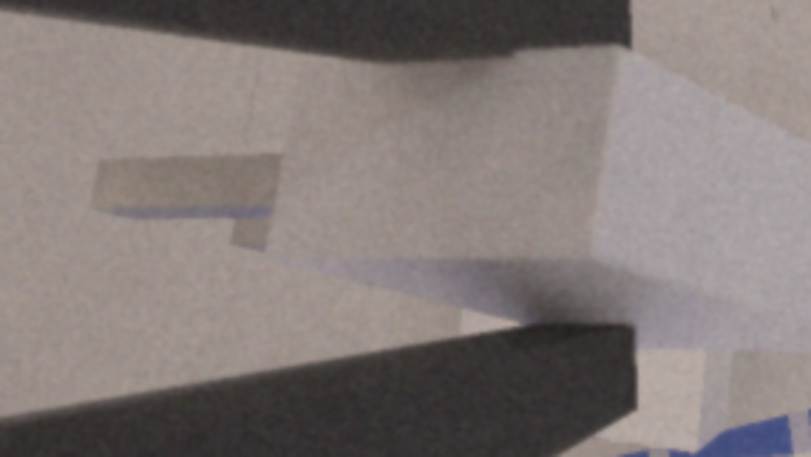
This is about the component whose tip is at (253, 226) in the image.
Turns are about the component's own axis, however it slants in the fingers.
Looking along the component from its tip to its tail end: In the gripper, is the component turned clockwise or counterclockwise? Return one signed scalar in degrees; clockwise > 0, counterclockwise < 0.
-14.0
